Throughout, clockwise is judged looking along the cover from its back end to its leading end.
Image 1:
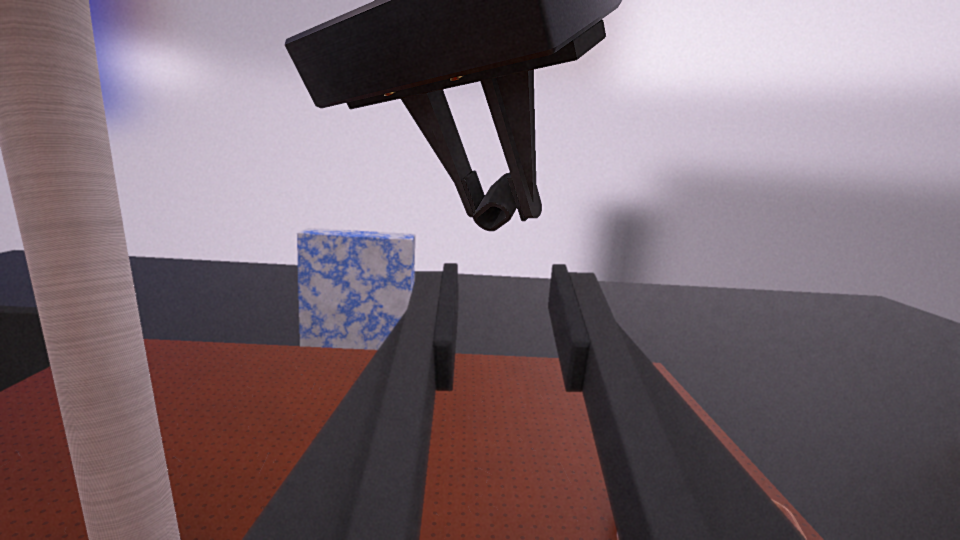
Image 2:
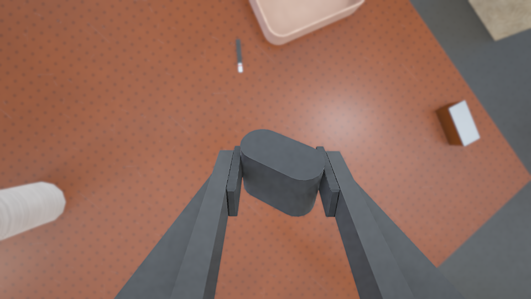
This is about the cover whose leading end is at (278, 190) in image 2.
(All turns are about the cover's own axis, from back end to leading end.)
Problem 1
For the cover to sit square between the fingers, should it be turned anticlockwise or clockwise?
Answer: anticlockwise
